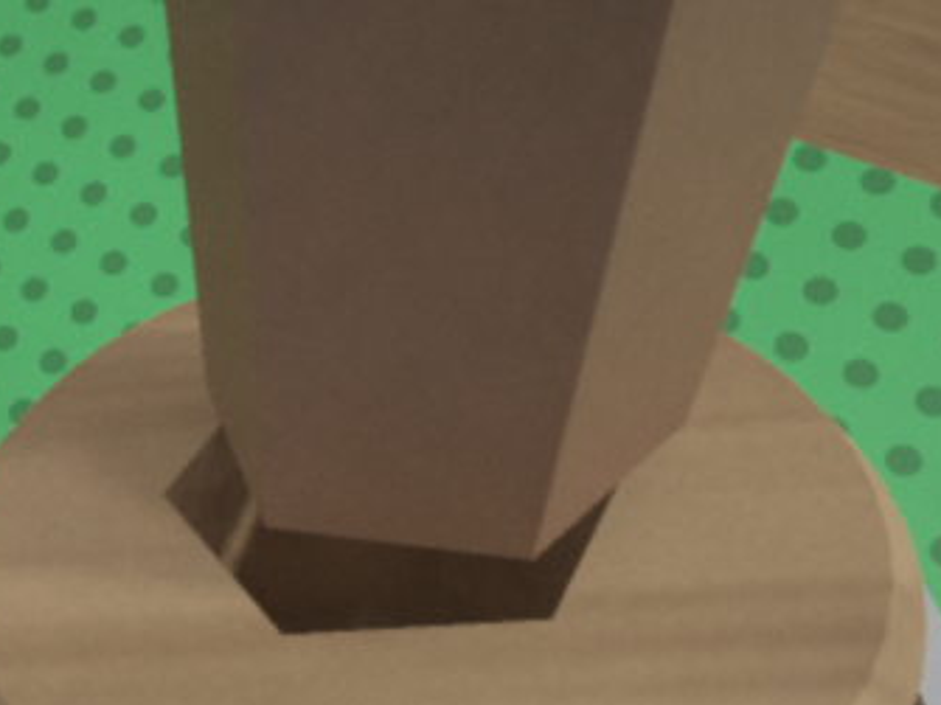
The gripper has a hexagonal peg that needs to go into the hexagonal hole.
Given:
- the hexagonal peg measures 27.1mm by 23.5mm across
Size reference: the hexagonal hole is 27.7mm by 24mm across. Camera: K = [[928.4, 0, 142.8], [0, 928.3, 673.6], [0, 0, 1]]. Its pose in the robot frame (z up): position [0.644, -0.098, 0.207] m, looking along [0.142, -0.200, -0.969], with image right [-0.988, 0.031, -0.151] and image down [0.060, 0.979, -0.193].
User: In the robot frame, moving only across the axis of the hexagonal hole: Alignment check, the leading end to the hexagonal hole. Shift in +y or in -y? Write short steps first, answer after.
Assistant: Move right ≈ -1.8 mm, along [-0.98, 0.17, 0.08]
Move away from the camera ≈ -2.3 mm, along [-0.19, -0.88, -0.43]
y: -1.8 × 0.17 + -2.3 × -0.88 = 1.7 mm
Final answer: +y
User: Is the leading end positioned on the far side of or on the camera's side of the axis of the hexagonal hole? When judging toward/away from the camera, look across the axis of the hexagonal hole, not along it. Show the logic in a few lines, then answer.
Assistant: Leading end at (426, 413), hexagonal hole at (388, 475)
Gap along the axis ≈ 2.8 mm
Pushed straight in, it lands at (422, 451)
Its miss has a component of 25.5 px away from the camera
Scale that way ≈ 10.96 px/mm
Offset = 25.5 / 10.96 = 2.3 mm
Final answer: Far side
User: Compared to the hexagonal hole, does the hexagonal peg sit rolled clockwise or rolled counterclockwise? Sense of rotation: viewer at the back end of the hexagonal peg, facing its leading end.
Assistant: Clockwise
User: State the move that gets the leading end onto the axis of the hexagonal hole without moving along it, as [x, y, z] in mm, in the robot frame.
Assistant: [2.2, 1.7, 0.8]
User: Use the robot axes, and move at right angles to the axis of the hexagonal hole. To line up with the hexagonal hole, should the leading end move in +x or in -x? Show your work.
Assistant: Move right ≈ -1.8 mm, along [-0.98, 0.17, 0.08]
Move away from the camera ≈ -2.3 mm, along [-0.19, -0.88, -0.43]
x: -1.8 × -0.98 + -2.3 × -0.19 = 2.2 mm
Final answer: +x
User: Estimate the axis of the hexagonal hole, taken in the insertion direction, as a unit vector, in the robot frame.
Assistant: [0.00, 0.44, -0.90]
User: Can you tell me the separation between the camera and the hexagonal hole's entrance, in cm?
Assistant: 5.9 cm
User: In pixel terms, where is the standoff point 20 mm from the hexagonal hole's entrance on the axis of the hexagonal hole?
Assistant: (415, 124)
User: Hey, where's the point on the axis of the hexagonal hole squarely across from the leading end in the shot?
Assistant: (391, 438)
